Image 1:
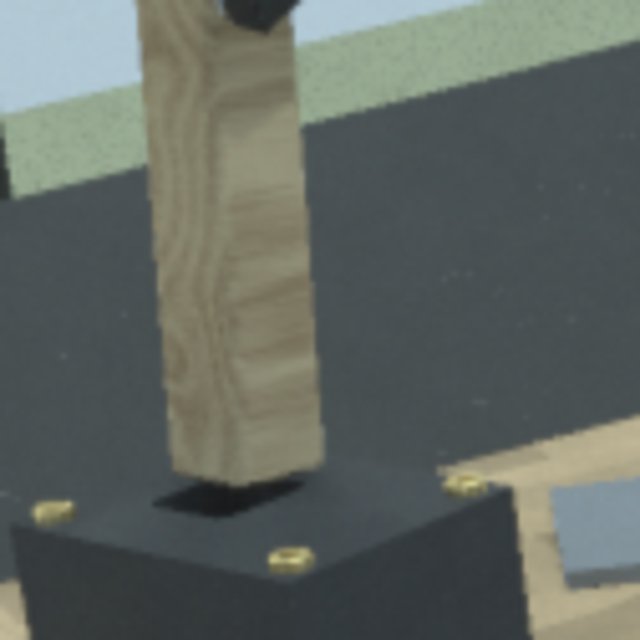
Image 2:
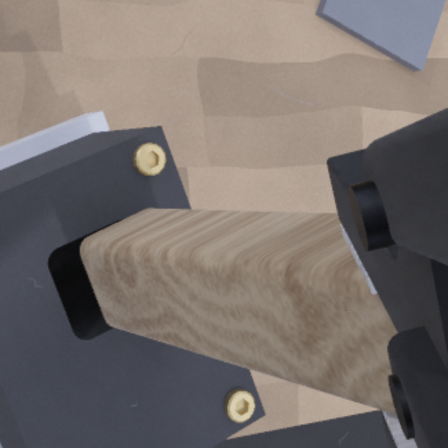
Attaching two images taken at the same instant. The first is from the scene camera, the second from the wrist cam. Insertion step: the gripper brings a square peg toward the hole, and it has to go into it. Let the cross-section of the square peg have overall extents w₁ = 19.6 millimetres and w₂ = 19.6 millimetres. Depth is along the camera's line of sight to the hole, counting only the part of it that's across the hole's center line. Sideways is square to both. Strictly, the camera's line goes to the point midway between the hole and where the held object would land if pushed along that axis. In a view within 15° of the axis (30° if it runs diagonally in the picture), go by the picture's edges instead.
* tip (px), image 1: [248, 470]
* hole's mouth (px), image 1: [228, 494]
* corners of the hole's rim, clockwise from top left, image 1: [143, 504], [232, 469], [313, 484], [223, 520]
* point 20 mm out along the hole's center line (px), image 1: [211, 379]
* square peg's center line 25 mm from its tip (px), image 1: [237, 323]
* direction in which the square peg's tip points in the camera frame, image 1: [0.05, 0.97, 0.22]
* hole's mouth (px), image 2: [105, 279]
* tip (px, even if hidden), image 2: [131, 266]
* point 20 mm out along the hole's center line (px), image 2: [141, 292]
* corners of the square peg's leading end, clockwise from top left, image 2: [79, 244], [152, 209], [181, 287], [110, 326]
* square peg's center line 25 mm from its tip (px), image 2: [193, 276]
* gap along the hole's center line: 2 mm
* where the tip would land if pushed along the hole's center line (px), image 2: [127, 265]
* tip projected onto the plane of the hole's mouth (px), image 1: [250, 484]

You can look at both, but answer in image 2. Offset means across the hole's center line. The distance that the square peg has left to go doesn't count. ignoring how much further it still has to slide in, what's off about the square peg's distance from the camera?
it's too far

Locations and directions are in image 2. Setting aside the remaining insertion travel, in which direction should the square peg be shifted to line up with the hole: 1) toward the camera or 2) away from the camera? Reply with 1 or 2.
1

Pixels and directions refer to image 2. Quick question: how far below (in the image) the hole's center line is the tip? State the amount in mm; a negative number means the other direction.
-4

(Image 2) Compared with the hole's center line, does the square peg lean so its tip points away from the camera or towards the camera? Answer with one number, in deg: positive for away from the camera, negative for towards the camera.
-4

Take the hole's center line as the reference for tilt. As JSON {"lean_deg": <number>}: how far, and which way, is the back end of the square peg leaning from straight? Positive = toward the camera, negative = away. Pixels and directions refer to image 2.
{"lean_deg": -4}

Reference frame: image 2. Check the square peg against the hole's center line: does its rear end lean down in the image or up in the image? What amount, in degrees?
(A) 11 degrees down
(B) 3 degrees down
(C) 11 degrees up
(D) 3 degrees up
D

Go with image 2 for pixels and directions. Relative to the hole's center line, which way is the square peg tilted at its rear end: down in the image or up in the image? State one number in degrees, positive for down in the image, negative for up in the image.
-3

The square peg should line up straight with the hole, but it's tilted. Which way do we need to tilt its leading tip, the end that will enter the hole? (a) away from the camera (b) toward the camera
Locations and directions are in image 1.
a
